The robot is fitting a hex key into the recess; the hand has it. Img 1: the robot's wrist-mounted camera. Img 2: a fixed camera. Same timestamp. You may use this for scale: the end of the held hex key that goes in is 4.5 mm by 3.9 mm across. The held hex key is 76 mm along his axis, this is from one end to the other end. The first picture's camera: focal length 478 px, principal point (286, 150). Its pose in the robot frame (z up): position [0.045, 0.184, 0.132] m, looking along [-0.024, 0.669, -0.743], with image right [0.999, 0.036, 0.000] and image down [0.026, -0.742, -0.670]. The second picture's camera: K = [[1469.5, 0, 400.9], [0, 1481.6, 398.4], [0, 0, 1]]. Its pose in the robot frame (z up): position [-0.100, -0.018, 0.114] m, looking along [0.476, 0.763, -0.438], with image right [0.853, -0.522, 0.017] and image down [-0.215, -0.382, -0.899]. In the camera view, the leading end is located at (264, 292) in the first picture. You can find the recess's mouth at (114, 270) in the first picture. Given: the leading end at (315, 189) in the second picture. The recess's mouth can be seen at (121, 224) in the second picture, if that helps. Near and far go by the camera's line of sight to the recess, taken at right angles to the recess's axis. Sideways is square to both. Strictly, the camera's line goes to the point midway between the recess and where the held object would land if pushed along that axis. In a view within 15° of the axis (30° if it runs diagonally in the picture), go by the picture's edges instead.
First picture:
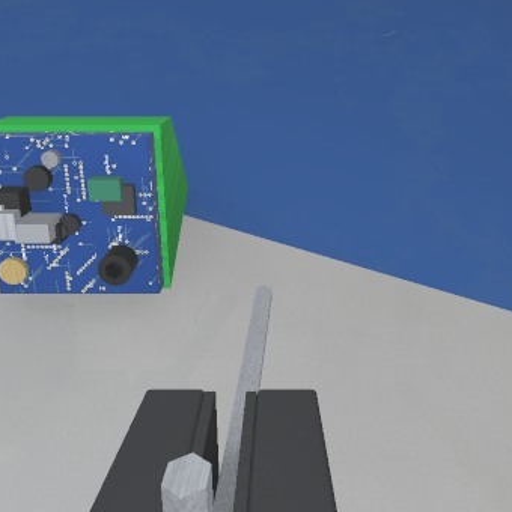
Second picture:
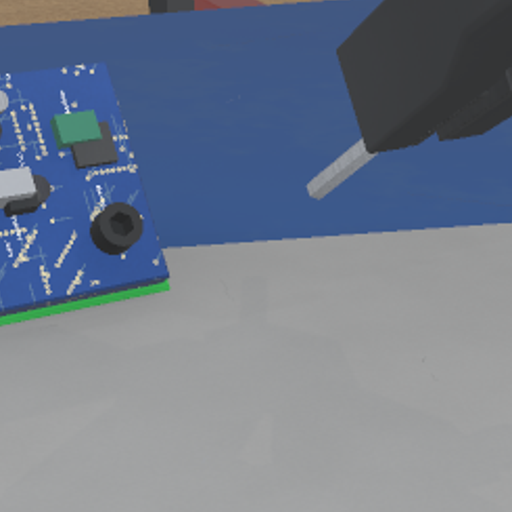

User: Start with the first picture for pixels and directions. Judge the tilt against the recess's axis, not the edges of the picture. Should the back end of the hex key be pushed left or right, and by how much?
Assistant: Right, 2°

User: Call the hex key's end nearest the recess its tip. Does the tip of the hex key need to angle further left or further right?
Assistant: Further left

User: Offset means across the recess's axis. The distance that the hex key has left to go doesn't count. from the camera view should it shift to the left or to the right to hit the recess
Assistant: to the left

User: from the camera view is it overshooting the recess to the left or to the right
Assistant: to the right

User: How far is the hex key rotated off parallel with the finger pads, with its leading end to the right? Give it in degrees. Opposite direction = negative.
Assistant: 2

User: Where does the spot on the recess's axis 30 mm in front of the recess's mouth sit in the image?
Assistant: (63, 342)

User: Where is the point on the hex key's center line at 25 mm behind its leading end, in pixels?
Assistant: (253, 358)

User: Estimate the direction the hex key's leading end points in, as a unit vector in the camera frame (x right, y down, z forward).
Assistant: [0.04, -0.24, 0.97]

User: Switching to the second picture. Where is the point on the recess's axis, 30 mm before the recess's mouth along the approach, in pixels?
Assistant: (172, 174)

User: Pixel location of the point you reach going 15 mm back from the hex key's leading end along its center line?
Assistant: (344, 166)

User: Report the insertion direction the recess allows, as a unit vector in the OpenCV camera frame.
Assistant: [-0.47, 0.19, 0.86]

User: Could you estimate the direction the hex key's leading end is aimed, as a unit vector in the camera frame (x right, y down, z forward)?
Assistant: [-0.43, 0.18, 0.88]

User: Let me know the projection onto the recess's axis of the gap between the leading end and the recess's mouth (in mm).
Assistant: 7.3

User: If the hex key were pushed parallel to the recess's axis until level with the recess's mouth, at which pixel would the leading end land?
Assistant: (301, 200)

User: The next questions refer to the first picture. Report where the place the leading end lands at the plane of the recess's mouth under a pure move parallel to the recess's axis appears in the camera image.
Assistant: (265, 277)

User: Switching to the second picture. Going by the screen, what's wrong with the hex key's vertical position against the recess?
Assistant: It's high

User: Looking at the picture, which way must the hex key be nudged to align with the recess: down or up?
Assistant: Down
